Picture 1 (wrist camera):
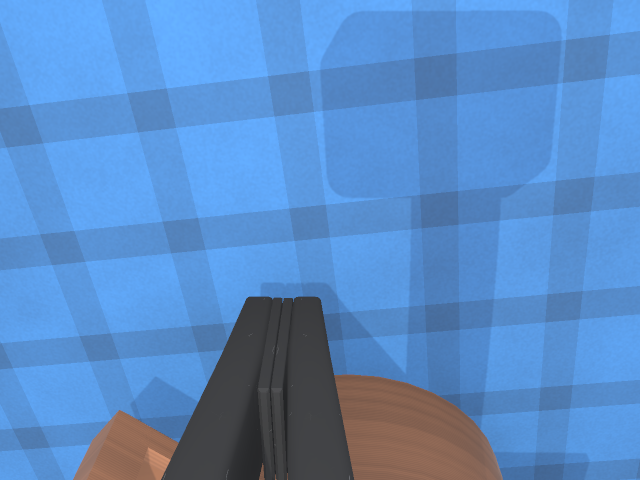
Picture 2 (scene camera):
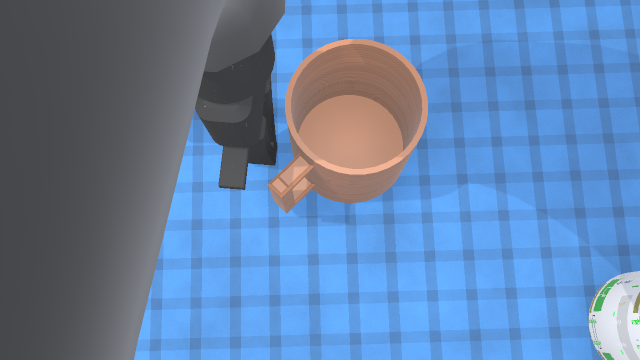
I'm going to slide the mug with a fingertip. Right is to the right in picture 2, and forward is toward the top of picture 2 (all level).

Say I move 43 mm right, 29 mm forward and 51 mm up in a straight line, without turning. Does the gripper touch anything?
Yes.
